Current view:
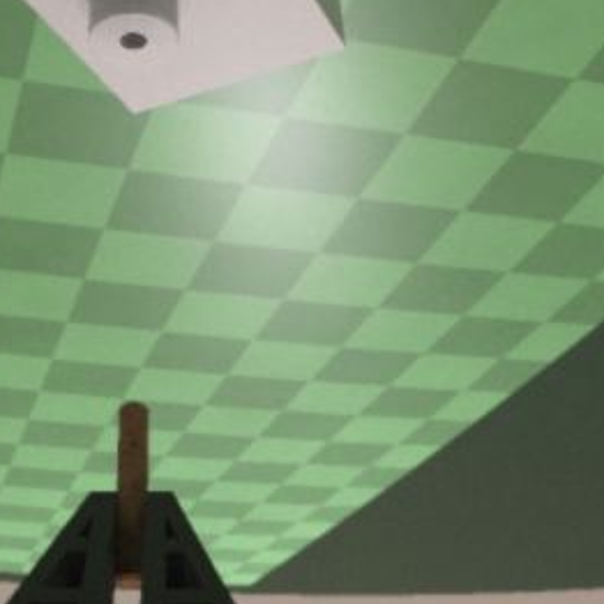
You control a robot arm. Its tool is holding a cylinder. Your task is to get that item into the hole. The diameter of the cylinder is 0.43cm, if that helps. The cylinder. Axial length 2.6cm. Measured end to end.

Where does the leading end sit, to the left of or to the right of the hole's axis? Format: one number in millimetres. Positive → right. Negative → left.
1
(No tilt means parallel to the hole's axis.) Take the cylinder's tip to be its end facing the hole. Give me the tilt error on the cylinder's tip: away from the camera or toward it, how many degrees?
Away from the camera, 6.4°
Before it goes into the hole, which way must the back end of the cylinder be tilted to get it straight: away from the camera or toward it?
The back end must be tilted 6.4° away from the camera.
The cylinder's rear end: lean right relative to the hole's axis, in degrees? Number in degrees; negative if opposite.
-1.1
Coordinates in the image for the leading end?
[134, 406]
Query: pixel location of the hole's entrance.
[133, 41]
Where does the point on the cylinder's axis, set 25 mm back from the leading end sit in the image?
[130, 572]
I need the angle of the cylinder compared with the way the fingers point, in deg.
28.6 degrees
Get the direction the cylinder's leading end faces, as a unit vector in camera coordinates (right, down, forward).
[-0.01, -0.76, 0.65]
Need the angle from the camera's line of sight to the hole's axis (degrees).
51.3 degrees
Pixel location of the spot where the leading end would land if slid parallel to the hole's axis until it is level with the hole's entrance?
[137, 41]
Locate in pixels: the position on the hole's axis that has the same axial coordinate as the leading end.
[129, 406]
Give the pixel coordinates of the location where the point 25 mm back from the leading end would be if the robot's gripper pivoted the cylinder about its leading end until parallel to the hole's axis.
[134, 578]
